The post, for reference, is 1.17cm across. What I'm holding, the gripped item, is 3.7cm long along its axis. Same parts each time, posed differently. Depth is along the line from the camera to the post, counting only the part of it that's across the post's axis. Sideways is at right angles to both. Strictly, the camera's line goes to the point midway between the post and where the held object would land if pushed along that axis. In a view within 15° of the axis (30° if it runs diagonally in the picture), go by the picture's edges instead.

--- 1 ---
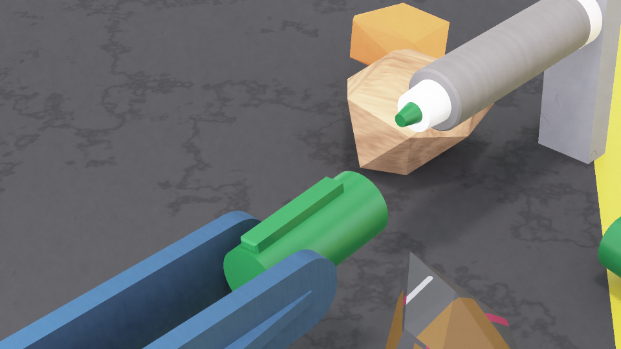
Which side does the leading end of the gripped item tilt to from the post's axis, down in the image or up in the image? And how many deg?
Up, 3°

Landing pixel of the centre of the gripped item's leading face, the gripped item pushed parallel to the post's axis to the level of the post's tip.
(430, 157)

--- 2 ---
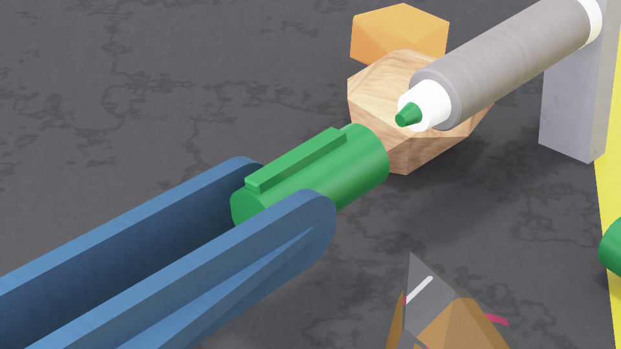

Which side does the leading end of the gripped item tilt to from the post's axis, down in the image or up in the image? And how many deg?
0°

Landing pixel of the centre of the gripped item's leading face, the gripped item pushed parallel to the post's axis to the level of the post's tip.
(393, 135)

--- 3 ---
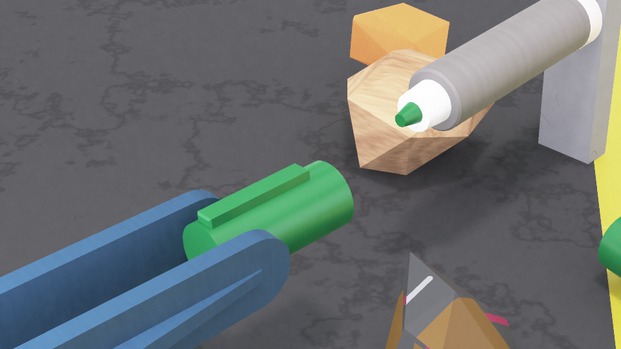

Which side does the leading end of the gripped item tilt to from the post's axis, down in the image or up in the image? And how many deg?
Down, 4°

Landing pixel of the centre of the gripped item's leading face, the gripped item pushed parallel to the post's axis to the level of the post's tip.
(404, 146)

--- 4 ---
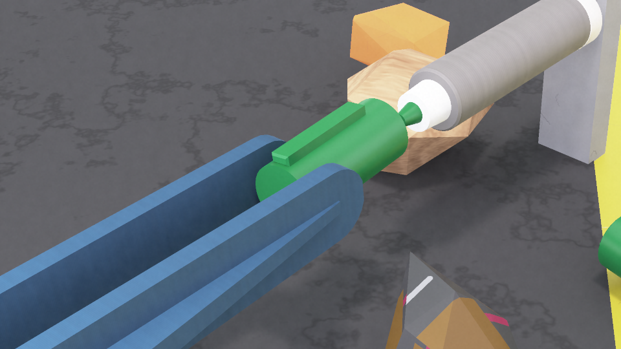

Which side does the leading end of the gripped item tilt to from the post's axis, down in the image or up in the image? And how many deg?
Up, 3°

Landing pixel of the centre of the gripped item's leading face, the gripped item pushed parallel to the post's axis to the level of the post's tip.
(394, 120)

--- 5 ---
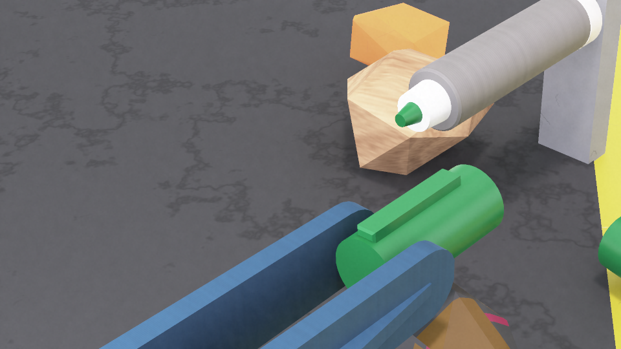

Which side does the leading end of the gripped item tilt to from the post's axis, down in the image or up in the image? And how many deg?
0°

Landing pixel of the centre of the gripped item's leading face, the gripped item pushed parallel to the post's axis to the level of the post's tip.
(505, 175)

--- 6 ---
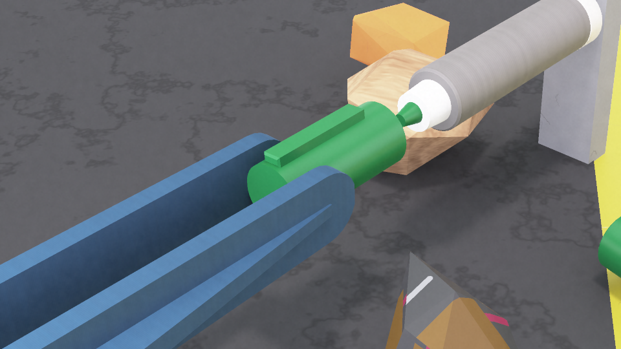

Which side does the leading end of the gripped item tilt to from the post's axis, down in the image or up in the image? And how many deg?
0°

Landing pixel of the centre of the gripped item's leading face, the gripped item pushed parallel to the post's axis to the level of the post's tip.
(400, 120)

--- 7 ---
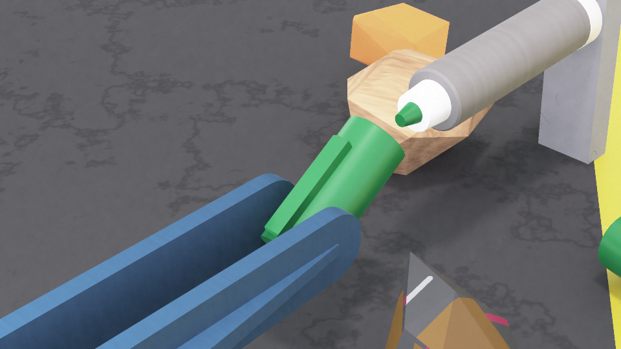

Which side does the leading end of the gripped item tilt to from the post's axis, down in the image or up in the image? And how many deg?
Up, 22°

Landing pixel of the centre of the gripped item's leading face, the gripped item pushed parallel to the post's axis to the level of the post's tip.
(396, 125)

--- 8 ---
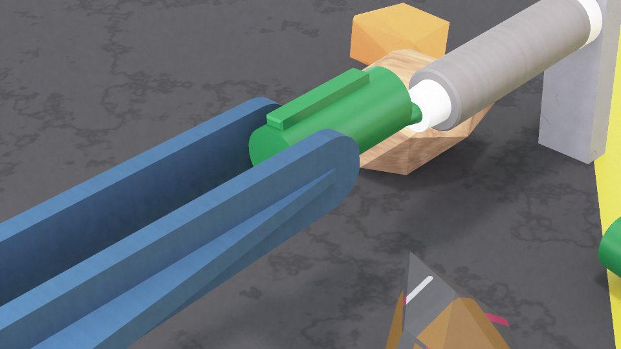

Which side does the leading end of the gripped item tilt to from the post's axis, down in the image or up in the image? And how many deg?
0°

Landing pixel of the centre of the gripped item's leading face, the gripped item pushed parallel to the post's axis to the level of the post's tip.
(406, 86)
